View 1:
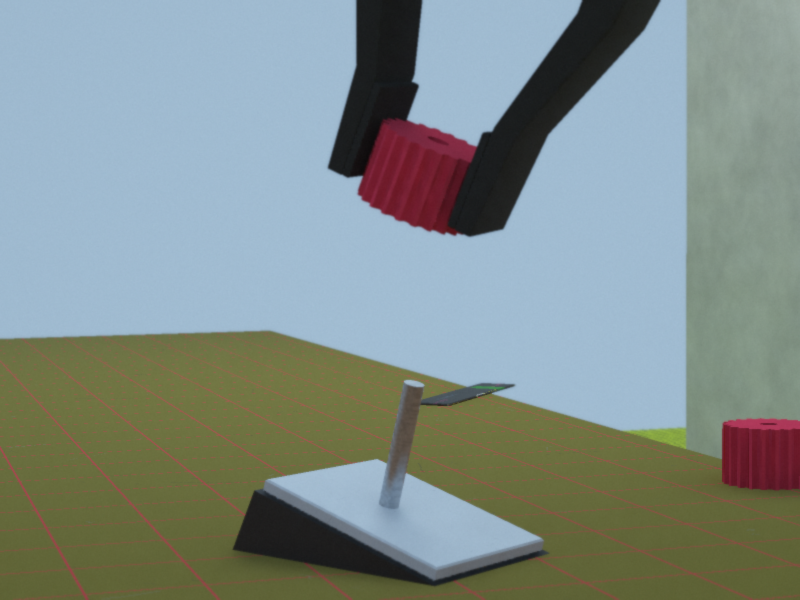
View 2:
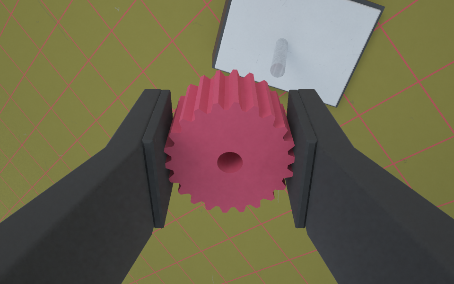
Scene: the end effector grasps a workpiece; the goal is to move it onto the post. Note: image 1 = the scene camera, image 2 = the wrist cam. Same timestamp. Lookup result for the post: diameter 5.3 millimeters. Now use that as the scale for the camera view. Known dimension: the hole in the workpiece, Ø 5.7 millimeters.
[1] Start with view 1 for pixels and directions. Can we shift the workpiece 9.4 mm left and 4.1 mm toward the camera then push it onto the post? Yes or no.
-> No. That move goes the wrong way. Tilt the workpiece's back end 9° left and 4° away from the camera, pivoting on its leading end. Move the workpiece 9.4 mm right and 4.1 mm toward the camera. Then push it straight on.
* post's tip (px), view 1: (414, 383)
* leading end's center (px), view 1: (412, 211)
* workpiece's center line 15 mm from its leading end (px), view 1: (432, 156)
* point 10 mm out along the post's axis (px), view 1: (422, 346)
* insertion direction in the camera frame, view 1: [-0.20, 0.95, 0.22]
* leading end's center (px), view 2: (229, 122)
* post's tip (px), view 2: (277, 70)
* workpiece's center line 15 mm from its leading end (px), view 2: (229, 152)
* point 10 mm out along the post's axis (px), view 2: (275, 80)
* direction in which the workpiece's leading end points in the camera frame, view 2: [0.00, -0.52, 0.85]
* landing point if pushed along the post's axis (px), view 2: (249, 68)
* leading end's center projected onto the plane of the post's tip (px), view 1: (379, 371)
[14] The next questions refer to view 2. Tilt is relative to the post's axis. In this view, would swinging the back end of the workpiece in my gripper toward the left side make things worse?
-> No
